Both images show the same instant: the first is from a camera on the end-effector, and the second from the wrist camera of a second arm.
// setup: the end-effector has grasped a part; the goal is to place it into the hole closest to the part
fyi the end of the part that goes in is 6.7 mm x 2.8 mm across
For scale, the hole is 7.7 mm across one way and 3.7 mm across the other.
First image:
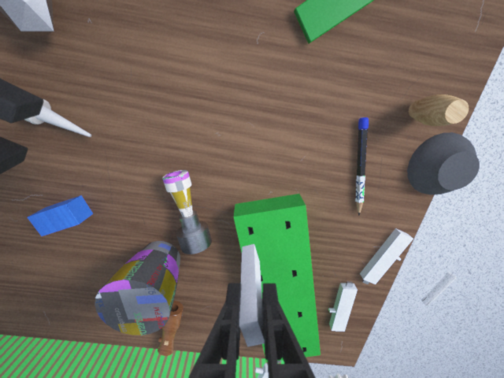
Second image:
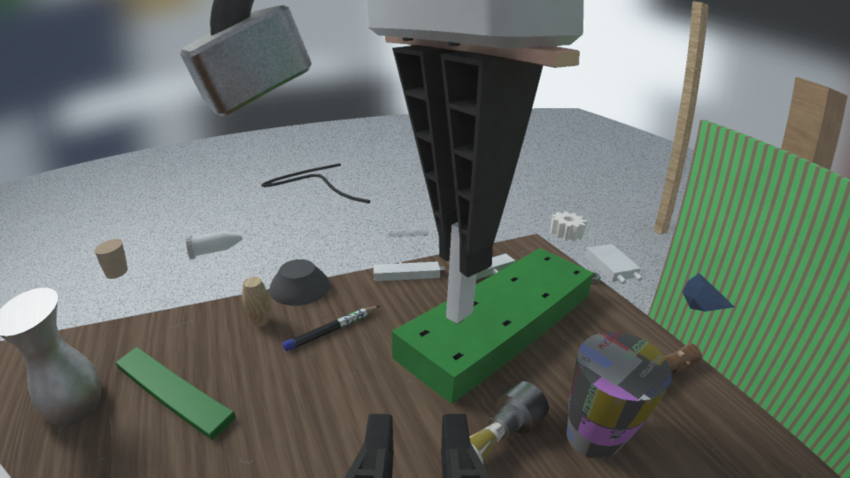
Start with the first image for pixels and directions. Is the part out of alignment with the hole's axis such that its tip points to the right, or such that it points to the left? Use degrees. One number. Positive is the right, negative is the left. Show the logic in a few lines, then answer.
Tip at (250,249)
50 mm back along its center line: (251,306)
If it were straight, that would be at (251,306)
The difference has a component of 0.0 px to the right
At about 1.92 px/mm, that's 0.0 / 1.92 = 0.0 mm
Its tail end leans asin(0.0 / 50) = 0° that way
Answer: 0

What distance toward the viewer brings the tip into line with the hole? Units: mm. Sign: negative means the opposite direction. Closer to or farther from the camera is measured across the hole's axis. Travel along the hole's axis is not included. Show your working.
The first image: tip at (250,249), hole at (250,230)
The second image: tip at (458,321), hole at (457,356)
Let g be the gap along the axis, d the offset away from the first image's camera, and s the offset to the right in the first image
s ≈ -0.3 mm
In the first image it looks 13.4 mm out along the axis: 0.51 g + 0.86 d = 13.4
In the second image it looks 20.7 mm out along the axis: 0.74 g + 0.45 d + 0.51 s = 20.7
Solving: g = 29.3 mm, d = -1.8 mm
Answer: -1.8
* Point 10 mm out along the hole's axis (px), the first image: (250,237)
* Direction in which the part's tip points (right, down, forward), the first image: [-0.02, -0.36, 0.93]
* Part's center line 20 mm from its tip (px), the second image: (461,294)
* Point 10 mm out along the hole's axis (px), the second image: (459,344)
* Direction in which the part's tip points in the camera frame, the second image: [-0.02, 0.88, 0.48]
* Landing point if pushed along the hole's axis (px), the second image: (455,357)
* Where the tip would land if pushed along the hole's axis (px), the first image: (250,228)

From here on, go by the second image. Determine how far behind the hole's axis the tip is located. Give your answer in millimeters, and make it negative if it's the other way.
-1.6

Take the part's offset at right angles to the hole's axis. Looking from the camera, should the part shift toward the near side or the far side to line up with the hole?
Far side
